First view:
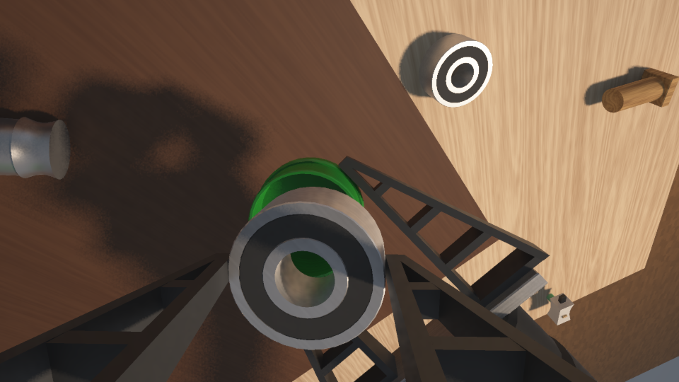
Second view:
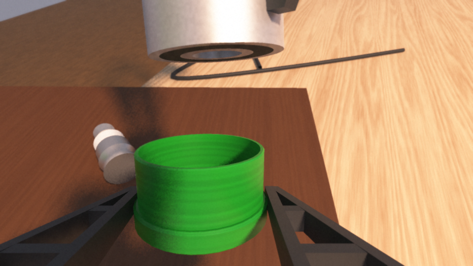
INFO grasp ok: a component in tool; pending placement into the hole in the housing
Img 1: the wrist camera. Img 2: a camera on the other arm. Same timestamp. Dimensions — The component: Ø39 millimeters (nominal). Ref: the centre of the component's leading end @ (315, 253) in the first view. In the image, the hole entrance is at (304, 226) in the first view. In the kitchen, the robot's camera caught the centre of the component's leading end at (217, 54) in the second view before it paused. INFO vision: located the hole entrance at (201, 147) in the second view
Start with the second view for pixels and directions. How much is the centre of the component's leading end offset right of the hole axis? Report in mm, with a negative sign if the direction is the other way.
+5.6

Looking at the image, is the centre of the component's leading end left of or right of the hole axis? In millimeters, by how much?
right, 5.6 mm

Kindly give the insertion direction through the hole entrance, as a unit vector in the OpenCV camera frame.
[0.00, 0.98, 0.21]

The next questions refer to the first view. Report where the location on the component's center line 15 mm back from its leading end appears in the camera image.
(305, 277)

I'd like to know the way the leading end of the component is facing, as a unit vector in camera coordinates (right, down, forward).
[0.12, -0.22, 0.97]

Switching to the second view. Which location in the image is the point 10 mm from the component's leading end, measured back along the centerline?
(214, 19)

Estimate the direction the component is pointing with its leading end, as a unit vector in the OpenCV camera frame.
[0.06, 0.99, 0.16]

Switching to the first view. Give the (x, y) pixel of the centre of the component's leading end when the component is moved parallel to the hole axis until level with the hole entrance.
(322, 222)

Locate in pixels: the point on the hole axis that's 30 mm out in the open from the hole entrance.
(292, 260)

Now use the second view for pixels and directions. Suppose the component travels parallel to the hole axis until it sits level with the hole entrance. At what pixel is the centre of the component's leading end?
(218, 150)

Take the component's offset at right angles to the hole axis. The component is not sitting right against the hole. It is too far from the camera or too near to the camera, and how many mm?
Too near to the camera, by 3.9 mm.

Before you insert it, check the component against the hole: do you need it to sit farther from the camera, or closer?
Farther

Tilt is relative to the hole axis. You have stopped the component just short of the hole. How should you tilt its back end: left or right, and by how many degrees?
Right, 3°

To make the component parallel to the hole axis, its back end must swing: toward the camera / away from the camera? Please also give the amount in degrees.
toward, 3°
